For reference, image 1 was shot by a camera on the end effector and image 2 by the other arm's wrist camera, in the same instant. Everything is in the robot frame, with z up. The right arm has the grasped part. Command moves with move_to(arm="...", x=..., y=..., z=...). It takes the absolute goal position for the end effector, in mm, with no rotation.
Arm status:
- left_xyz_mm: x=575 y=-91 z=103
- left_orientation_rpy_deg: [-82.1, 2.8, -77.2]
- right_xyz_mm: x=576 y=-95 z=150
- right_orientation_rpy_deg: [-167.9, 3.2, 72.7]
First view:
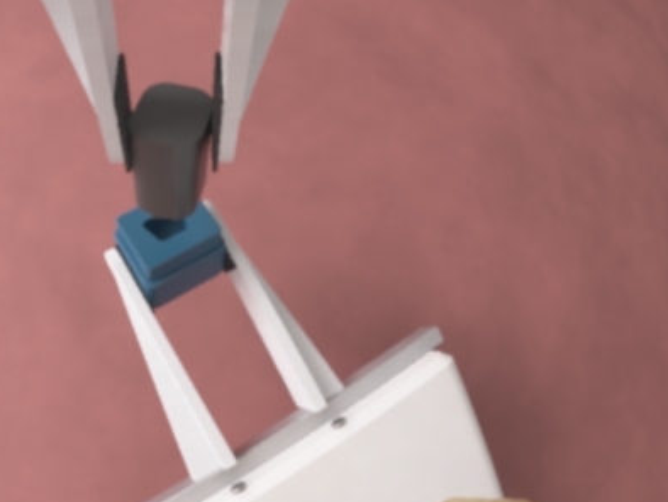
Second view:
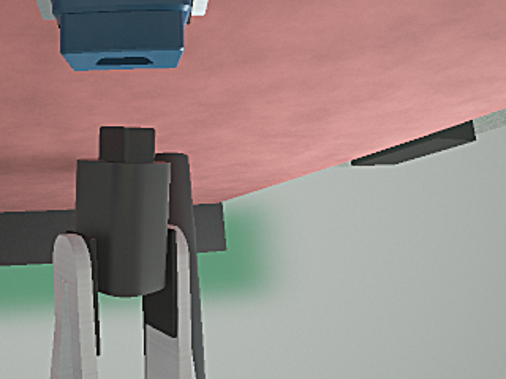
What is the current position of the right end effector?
x=576 y=-95 z=150
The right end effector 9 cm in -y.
move_to(arm="right", x=576, y=-185, z=150)
